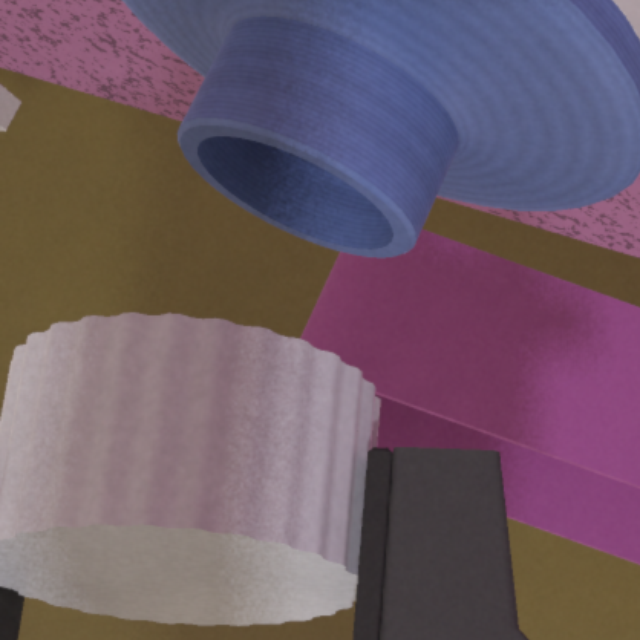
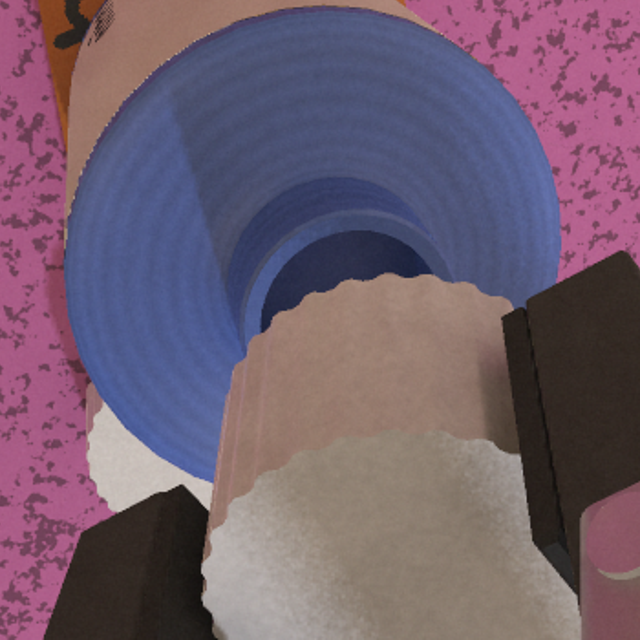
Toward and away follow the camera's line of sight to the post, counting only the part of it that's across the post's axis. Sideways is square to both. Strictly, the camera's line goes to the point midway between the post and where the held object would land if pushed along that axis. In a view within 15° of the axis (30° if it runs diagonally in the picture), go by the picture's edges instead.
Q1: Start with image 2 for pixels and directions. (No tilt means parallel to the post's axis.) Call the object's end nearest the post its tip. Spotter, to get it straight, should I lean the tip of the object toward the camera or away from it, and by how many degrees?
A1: Away from the camera, 10°
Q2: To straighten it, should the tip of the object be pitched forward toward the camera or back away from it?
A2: The tip should be pitched back away from the camera.
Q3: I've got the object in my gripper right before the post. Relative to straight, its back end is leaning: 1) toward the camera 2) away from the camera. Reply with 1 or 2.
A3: 2
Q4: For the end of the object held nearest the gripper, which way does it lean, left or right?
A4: left
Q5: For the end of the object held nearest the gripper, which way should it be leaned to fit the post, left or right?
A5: right
